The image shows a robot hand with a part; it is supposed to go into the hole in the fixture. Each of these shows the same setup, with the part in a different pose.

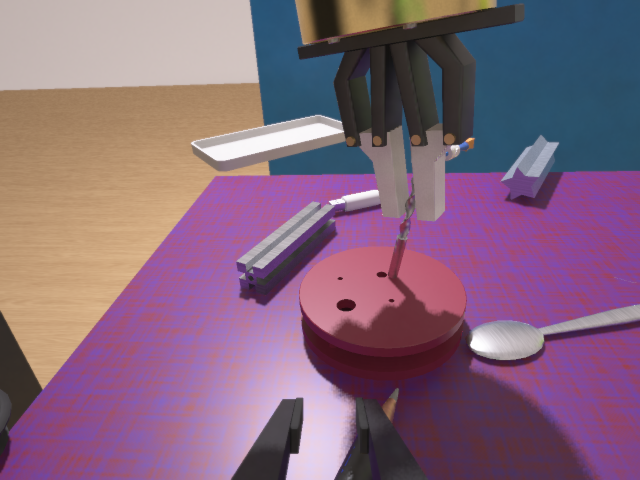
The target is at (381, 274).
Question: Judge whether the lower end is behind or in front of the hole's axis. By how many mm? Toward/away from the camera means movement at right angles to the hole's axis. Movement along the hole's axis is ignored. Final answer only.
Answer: 1.6 mm in front
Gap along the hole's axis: 0.6 mm

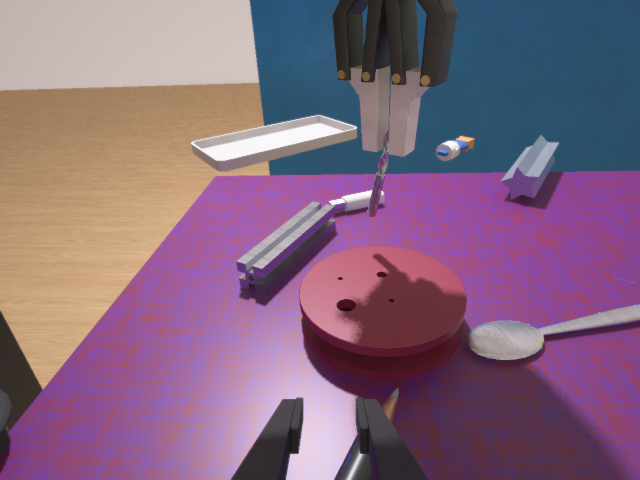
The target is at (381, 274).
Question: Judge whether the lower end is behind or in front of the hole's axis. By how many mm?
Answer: 31.7 mm behind
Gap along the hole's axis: 22.1 mm

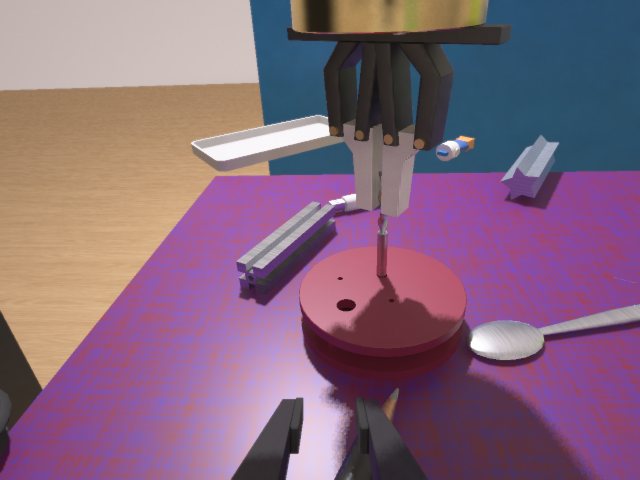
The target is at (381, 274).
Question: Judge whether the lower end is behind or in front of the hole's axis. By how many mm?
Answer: 0.1 mm behind
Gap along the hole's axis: 0.2 mm

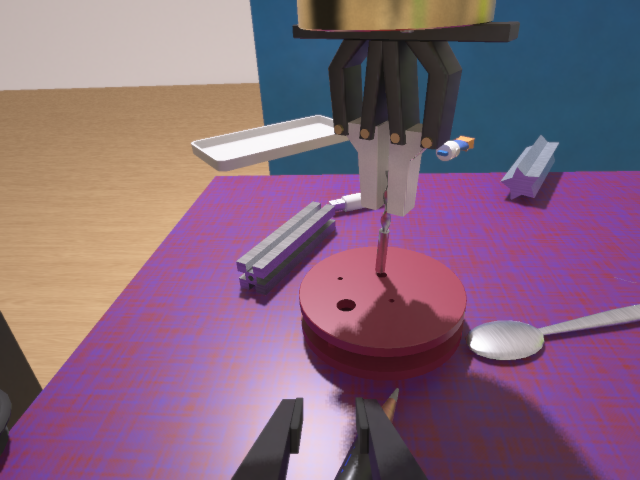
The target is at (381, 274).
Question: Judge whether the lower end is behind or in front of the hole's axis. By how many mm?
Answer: 2.0 mm behind
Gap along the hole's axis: 1.1 mm

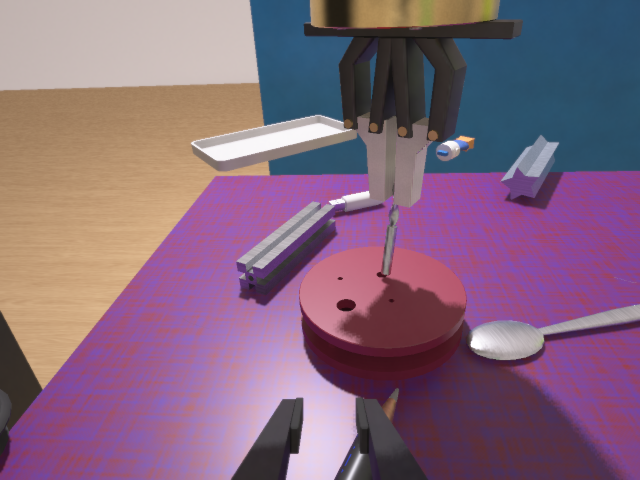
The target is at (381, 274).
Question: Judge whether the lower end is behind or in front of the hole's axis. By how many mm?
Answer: 3.6 mm in front
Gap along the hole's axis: 3.0 mm

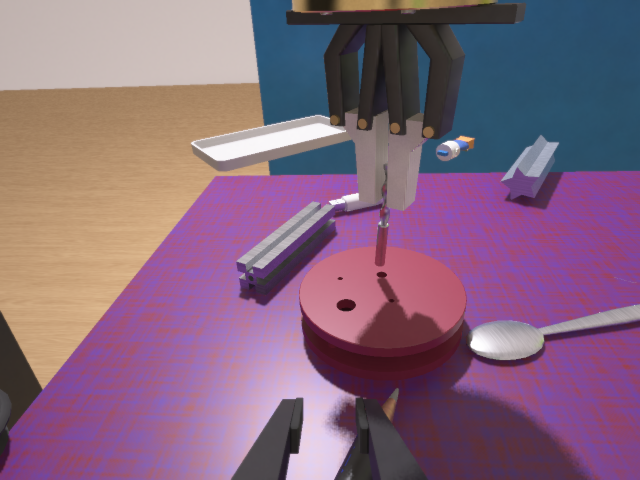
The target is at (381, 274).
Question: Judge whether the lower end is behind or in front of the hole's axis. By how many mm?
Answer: 0.8 mm in front
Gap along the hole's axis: 7.8 mm

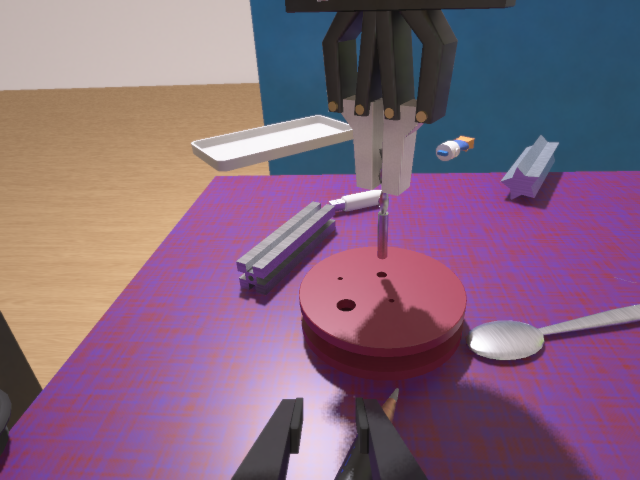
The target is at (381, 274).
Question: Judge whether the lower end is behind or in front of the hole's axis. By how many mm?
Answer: 0.0 mm
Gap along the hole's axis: 11.9 mm

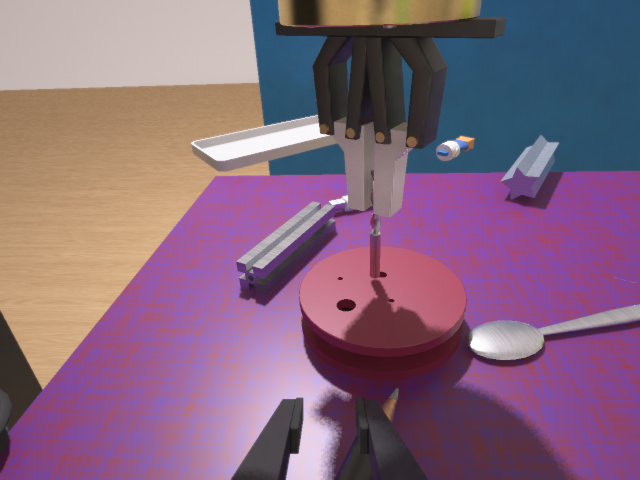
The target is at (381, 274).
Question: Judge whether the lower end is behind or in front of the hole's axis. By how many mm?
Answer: 5.9 mm in front
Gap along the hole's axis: 2.9 mm
